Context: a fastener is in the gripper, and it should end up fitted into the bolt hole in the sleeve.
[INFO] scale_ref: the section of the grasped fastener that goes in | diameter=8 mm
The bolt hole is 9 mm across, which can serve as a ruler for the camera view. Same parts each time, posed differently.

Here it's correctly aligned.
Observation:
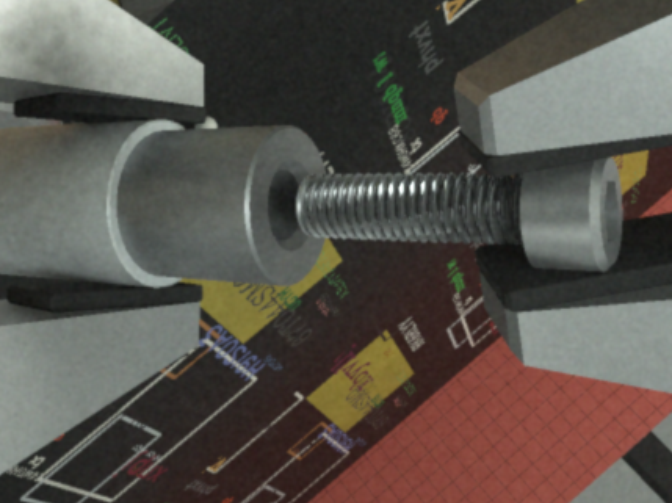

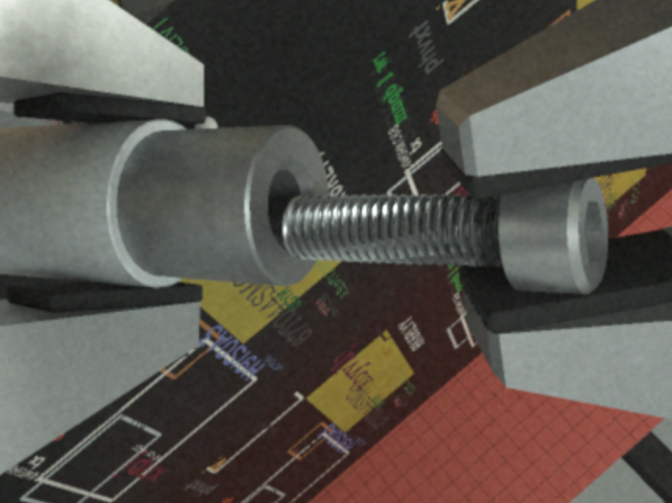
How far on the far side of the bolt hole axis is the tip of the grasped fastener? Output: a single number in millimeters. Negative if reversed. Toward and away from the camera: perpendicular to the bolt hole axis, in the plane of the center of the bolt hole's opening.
-0.9
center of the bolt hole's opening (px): [292, 205]
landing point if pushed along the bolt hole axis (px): [288, 227]

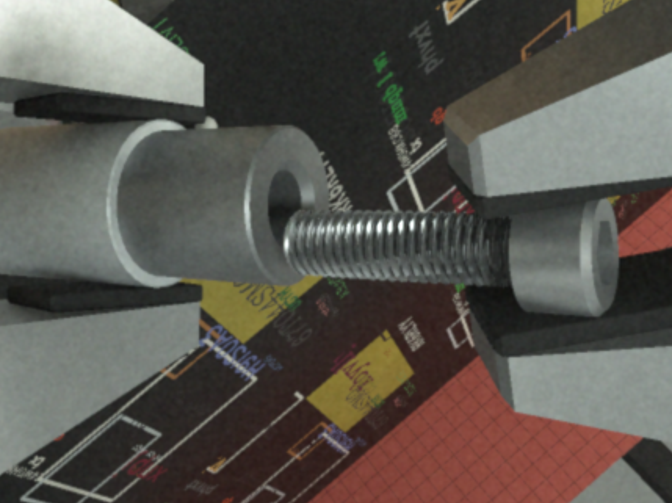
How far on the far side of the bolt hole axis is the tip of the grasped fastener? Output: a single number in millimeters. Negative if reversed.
-2.7
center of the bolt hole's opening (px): [292, 205]
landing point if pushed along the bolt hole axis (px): [280, 241]

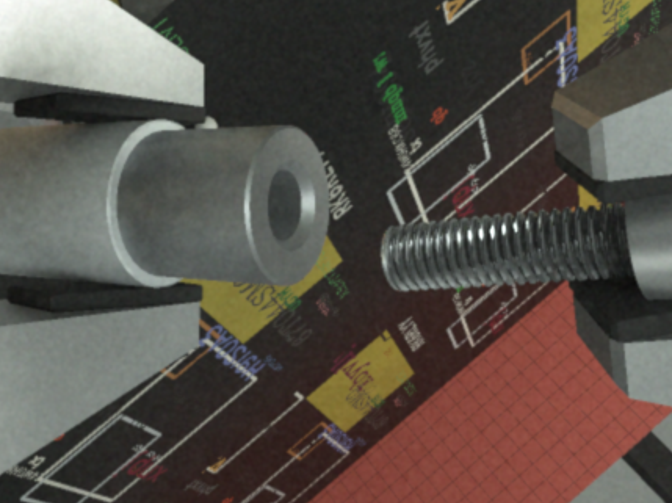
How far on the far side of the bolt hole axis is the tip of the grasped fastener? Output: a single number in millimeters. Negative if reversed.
+3.0
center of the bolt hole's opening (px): [292, 205]
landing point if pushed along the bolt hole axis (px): [302, 253]

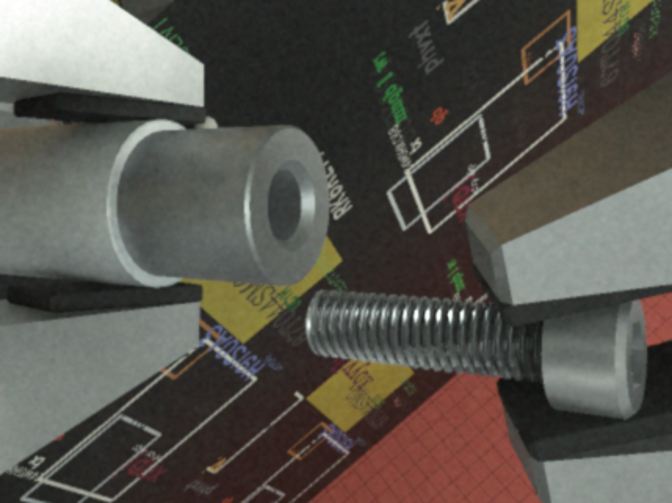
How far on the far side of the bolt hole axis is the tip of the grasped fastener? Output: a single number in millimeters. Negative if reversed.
-0.6
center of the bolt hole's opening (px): [292, 205]
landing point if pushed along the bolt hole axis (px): [284, 318]

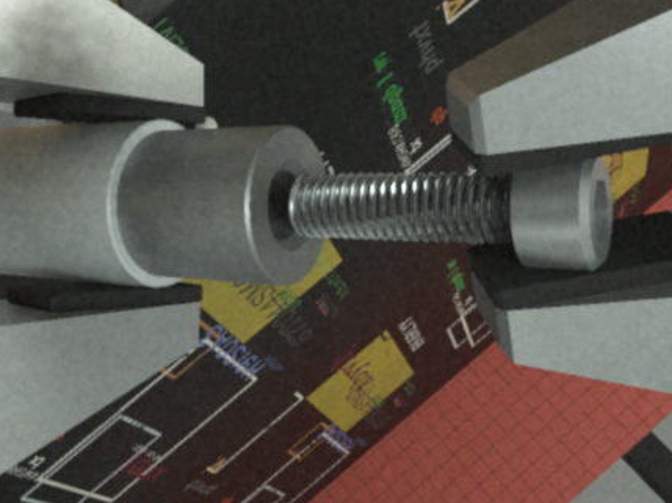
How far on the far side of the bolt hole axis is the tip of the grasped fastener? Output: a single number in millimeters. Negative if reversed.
-0.1
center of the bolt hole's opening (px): [292, 205]
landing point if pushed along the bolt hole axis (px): [292, 205]

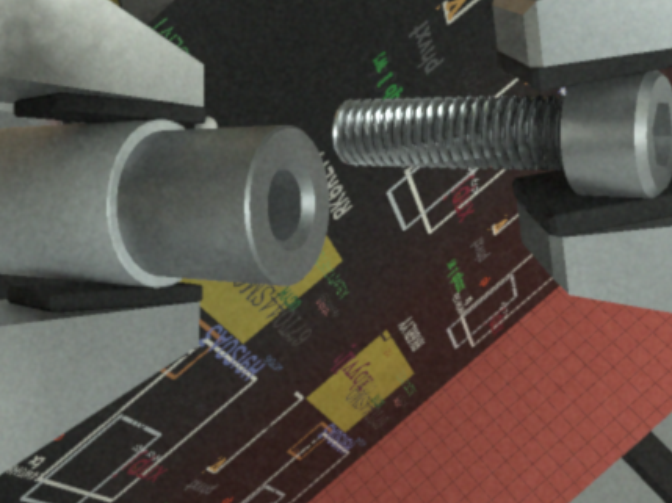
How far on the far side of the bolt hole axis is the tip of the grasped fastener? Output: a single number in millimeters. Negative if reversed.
-0.5
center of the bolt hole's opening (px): [292, 205]
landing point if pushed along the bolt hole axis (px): [289, 134]

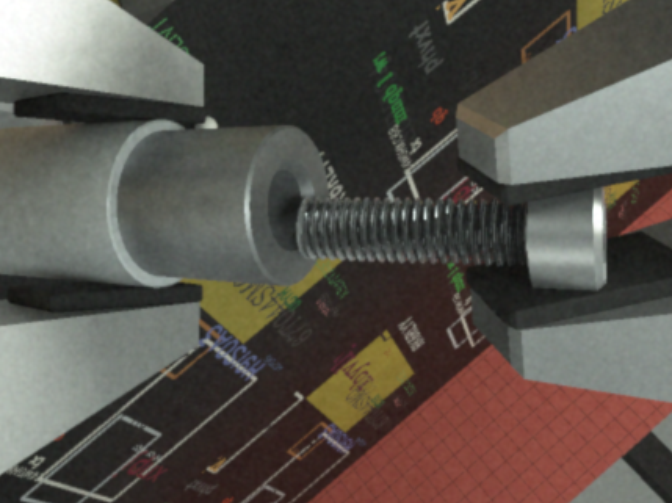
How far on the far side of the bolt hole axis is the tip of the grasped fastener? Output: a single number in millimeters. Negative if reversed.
+2.3
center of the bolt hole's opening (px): [292, 205]
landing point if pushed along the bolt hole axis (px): [301, 227]
